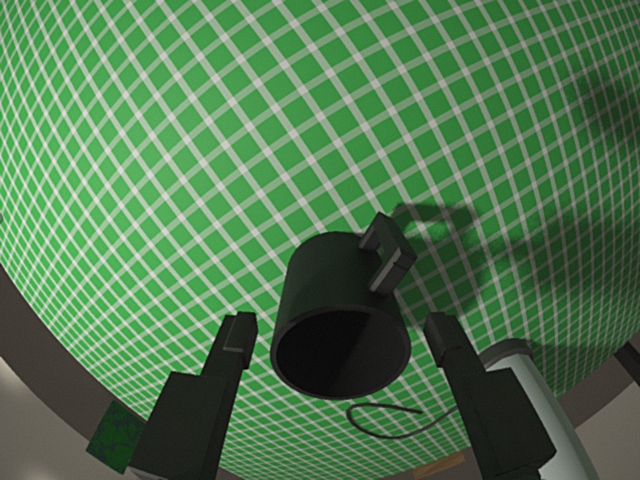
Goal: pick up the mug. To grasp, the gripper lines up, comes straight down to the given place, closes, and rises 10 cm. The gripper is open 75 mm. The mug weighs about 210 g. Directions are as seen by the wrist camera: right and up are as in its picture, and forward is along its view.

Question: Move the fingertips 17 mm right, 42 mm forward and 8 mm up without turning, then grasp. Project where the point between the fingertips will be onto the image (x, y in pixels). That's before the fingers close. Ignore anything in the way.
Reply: (366, 290)

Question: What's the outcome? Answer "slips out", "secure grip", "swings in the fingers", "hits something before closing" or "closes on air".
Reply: hits something before closing

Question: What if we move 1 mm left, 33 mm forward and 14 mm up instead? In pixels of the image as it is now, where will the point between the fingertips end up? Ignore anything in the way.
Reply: (336, 282)
